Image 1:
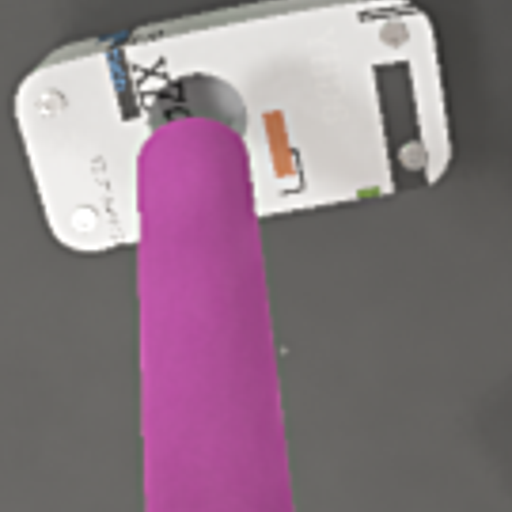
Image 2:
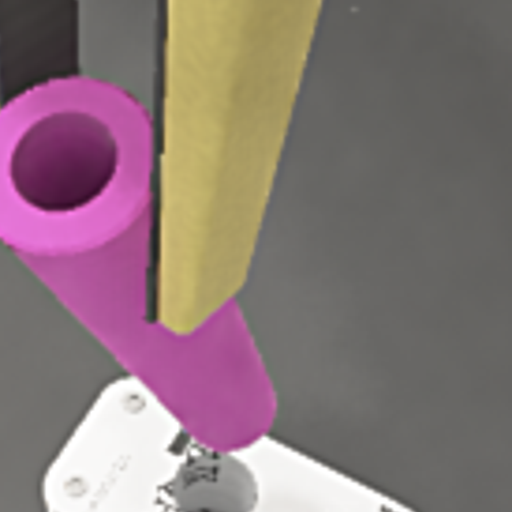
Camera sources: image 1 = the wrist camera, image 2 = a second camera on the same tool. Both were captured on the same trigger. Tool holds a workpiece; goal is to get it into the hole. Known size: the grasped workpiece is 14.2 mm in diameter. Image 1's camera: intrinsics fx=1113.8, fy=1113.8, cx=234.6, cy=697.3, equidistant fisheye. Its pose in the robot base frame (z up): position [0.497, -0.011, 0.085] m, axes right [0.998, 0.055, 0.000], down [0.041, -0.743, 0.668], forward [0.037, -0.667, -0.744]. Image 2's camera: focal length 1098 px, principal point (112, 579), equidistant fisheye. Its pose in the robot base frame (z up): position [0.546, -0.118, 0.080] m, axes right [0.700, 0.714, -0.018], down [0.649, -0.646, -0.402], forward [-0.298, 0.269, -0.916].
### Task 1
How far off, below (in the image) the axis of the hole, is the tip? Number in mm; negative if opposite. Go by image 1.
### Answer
0.0

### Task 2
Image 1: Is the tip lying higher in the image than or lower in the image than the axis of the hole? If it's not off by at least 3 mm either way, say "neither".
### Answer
neither

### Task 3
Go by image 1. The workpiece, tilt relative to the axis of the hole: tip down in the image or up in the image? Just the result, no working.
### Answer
Up

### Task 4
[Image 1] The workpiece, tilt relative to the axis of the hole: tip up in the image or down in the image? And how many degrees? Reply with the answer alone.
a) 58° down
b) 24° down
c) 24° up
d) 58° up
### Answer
c

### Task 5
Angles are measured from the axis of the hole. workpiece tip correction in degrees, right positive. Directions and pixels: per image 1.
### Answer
4
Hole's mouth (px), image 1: (197, 119)
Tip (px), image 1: (193, 162)
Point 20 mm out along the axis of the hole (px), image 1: (193, 151)
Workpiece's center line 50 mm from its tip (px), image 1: (217, 478)
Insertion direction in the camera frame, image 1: [0.00, -0.67, 0.74]
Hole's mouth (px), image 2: (214, 489)
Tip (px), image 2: (227, 404)
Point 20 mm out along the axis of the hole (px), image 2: (223, 425)
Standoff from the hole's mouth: 26.0 mm
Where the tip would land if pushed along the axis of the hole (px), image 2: (215, 489)
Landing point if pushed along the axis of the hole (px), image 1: (199, 119)

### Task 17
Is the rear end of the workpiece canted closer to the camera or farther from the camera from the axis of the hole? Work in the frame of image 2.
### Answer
Closer

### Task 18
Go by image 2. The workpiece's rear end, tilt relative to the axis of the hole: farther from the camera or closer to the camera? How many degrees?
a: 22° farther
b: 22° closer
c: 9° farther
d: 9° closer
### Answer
b
